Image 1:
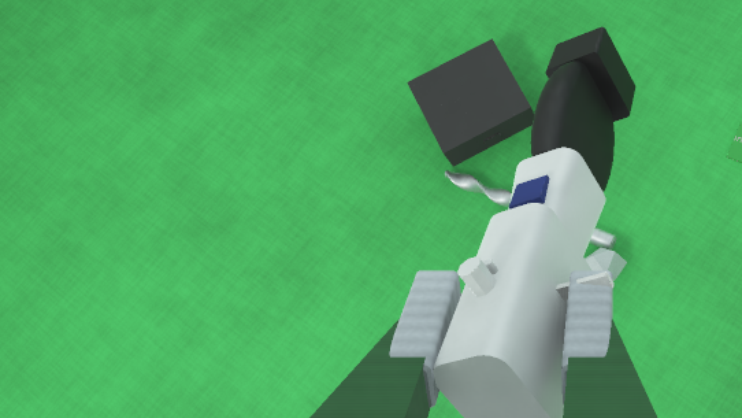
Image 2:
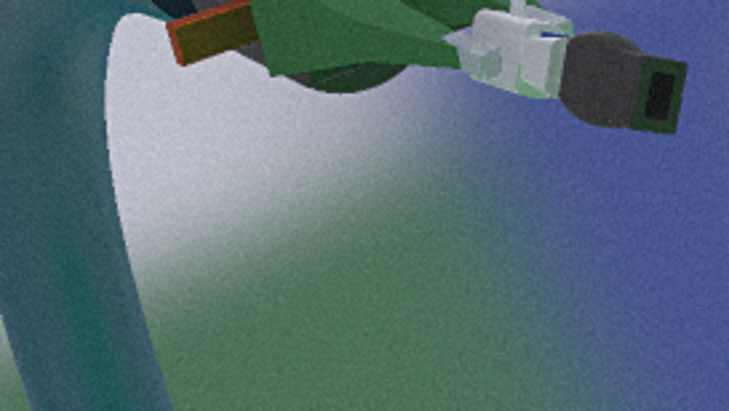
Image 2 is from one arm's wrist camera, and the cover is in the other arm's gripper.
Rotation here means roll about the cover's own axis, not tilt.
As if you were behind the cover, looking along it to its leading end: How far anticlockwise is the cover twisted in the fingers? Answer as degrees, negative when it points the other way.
25.7
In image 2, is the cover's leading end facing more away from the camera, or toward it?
toward
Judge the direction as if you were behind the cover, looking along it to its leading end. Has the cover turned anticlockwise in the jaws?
yes
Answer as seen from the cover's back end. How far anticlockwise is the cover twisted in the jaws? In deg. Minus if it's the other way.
25.7
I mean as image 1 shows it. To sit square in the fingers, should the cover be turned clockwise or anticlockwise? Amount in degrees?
25.7° clockwise
